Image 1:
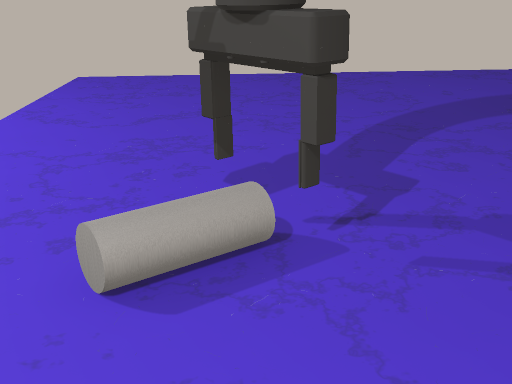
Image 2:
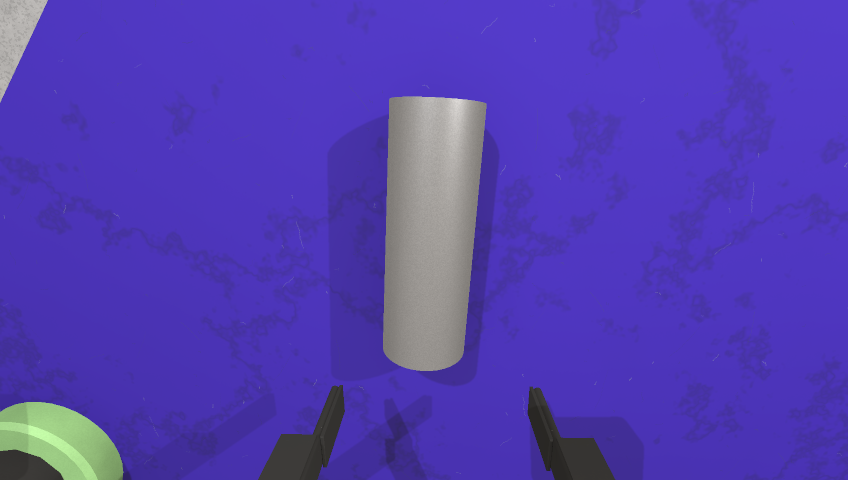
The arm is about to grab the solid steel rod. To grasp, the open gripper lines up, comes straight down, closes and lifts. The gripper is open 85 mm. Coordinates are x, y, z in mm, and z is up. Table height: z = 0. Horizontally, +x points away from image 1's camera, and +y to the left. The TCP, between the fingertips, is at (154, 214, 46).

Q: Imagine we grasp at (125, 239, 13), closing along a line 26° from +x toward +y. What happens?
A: It swings in the fingers, since they grip too far from its center of mass.
